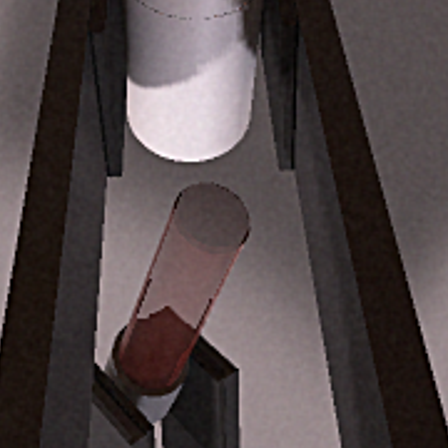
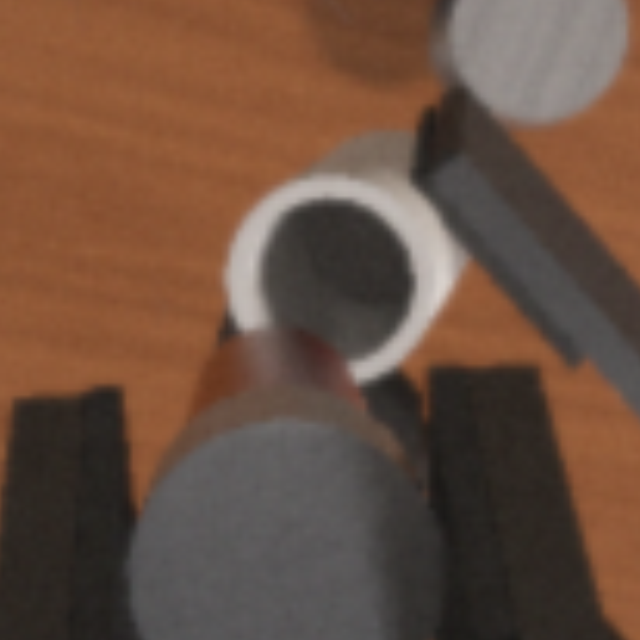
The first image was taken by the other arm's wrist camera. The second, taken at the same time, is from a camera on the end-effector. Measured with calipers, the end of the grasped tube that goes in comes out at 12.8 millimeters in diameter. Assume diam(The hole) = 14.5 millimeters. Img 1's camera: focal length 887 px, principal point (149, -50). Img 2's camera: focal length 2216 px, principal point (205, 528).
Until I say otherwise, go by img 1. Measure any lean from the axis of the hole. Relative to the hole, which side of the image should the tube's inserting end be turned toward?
Left
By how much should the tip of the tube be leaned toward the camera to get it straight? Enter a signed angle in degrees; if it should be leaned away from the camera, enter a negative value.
4°
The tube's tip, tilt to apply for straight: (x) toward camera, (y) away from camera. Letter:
x
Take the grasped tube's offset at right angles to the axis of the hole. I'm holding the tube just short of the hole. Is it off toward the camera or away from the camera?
It's off toward the camera.
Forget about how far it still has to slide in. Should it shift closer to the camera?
No
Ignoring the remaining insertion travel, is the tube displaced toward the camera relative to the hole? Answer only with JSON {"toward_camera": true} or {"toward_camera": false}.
{"toward_camera": true}
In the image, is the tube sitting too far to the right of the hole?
Yes
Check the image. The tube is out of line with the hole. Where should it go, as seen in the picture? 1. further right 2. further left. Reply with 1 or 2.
2
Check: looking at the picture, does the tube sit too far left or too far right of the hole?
Too far right
